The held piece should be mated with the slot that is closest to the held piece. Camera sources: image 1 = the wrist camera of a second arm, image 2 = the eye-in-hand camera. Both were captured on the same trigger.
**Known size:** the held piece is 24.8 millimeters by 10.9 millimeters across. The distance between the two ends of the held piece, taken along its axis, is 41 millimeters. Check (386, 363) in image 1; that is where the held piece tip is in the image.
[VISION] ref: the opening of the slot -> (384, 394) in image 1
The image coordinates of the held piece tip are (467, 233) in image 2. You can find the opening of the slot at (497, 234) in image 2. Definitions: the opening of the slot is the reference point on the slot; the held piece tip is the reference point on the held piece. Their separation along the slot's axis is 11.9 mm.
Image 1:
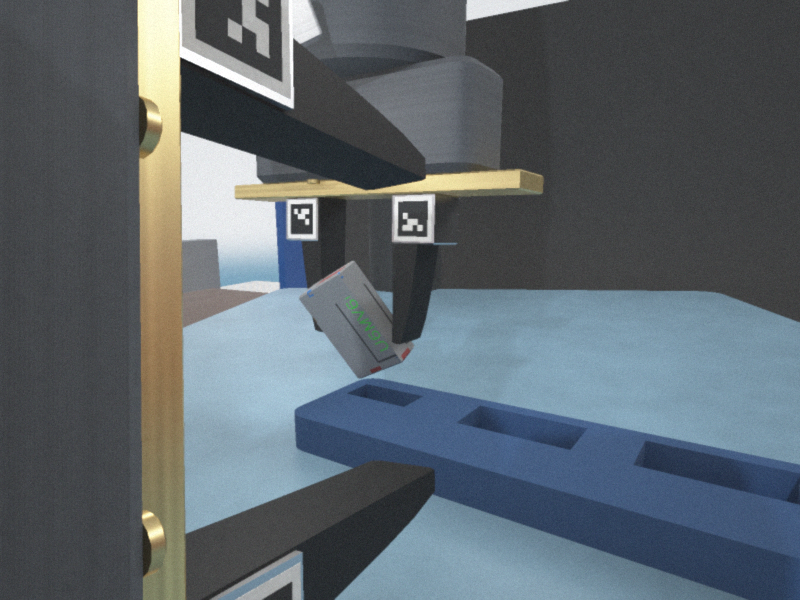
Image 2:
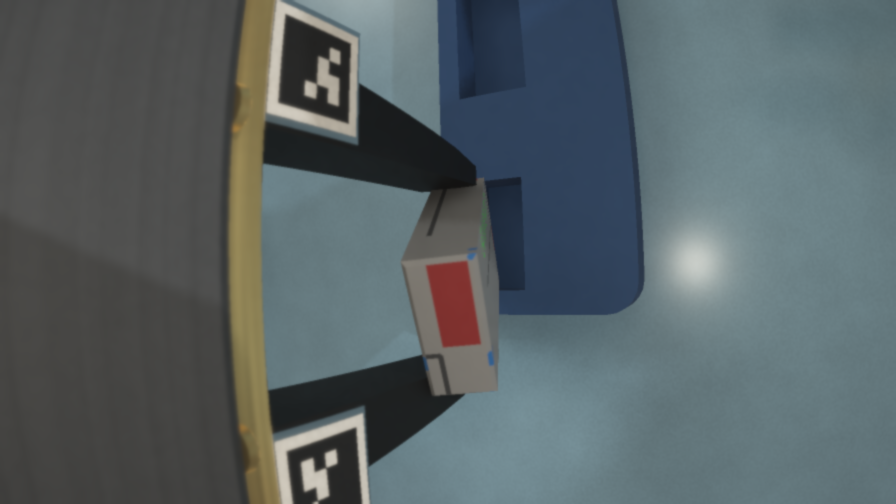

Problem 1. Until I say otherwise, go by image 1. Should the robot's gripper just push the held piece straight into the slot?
No. Tilt the held piece's back end 34° to the right, pivoting on its tip. Move the held piece 1.2 mm to the left and 1.9 mm toward the viewer. Then guide it straight in.
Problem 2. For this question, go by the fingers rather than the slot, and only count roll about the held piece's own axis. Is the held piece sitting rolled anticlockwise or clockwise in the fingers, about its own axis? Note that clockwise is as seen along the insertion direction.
anticlockwise
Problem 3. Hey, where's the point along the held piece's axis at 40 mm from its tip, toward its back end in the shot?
(325, 280)
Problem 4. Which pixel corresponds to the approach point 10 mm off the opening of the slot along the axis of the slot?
(383, 370)
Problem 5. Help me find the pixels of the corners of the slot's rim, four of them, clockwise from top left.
(346, 393), (367, 384), (423, 396), (404, 407)
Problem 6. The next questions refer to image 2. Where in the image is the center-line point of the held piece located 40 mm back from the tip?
(452, 331)
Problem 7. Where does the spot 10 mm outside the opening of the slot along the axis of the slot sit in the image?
(480, 232)
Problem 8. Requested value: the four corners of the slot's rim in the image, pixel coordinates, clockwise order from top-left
(471, 182), (521, 176), (525, 290), (474, 290)
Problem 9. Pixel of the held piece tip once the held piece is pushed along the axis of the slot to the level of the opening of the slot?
(489, 235)
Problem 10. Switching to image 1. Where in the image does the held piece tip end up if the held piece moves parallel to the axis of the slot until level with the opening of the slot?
(387, 393)
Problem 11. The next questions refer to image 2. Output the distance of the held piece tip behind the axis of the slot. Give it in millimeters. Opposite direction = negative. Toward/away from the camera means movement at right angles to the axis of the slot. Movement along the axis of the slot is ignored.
2.1
